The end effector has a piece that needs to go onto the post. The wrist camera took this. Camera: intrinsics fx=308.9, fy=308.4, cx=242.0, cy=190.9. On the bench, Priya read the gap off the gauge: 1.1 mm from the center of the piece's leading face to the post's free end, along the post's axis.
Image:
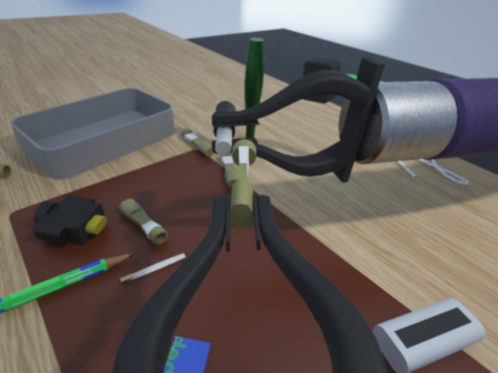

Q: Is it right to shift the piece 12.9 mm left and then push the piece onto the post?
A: No. Swing the piece's back end 3° right, pivoting on its leading end. Then make that move, and push it straight on.
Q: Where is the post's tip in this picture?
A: [223, 148]
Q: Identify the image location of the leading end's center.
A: [244, 149]
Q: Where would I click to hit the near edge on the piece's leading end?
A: [244, 139]
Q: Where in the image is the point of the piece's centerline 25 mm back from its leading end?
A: [243, 173]
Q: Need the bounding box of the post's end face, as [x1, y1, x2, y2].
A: [215, 141, 231, 155]
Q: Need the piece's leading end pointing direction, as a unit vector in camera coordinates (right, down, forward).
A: [0.03, -0.63, 0.78]
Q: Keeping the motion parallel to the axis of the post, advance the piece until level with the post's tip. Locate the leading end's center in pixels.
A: [244, 148]
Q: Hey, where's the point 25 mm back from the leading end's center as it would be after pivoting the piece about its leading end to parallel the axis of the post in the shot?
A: [245, 172]
